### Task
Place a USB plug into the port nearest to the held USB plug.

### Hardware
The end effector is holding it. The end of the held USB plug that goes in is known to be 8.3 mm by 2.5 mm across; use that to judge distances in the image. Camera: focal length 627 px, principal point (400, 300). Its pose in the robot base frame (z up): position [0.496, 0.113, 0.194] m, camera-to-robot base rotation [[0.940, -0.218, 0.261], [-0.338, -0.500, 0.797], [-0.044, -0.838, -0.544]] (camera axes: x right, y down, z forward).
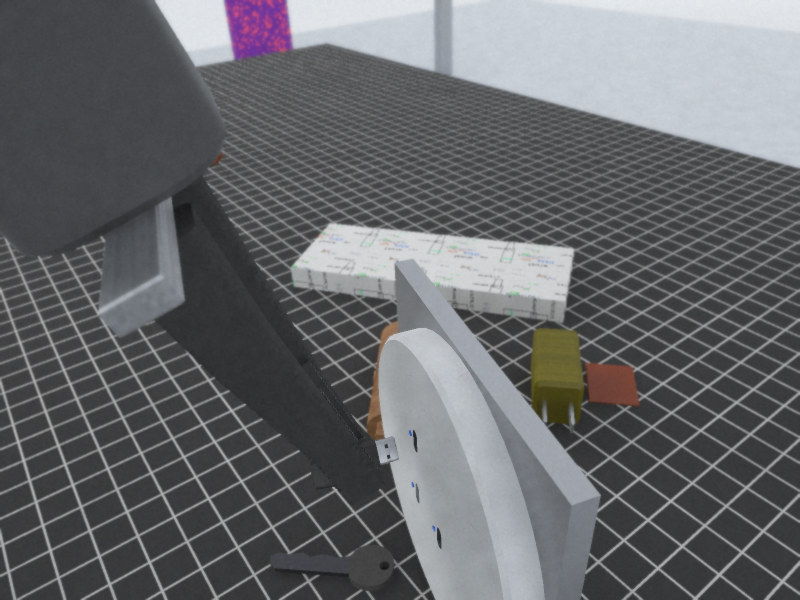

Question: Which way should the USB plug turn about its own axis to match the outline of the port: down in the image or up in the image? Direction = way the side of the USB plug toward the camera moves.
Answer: down
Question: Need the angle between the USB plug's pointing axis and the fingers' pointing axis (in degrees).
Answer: 69
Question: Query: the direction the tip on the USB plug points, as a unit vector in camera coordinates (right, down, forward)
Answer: [0.94, -0.22, 0.26]
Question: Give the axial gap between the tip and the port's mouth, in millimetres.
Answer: 6.5
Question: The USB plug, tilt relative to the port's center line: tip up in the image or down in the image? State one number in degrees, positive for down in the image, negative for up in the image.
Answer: 0
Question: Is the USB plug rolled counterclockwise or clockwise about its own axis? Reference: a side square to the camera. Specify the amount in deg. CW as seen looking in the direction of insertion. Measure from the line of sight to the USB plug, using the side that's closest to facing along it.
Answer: 17 degrees clockwise
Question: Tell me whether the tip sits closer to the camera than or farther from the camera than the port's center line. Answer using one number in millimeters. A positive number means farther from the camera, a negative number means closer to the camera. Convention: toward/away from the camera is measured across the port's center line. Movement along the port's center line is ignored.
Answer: 2.1
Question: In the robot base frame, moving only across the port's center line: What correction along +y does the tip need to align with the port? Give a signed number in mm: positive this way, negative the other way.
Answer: -1.2
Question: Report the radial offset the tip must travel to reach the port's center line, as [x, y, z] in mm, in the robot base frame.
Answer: [0.0, -1.2, 1.7]
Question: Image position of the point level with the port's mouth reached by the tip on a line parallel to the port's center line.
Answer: (414, 442)
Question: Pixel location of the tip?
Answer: (395, 447)
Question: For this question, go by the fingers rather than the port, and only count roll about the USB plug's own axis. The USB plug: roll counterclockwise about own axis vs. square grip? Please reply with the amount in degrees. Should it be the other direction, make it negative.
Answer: 31
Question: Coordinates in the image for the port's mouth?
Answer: (415, 441)
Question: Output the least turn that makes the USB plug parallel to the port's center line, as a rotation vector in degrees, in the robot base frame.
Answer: [0, 0, 0]
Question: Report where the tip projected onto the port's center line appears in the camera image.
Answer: (396, 446)
